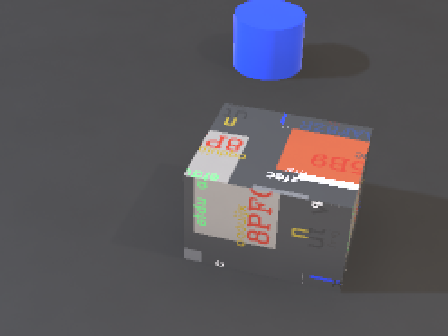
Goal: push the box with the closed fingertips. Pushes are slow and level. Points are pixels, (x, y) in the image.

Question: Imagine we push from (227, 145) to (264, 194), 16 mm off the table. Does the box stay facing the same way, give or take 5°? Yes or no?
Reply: No
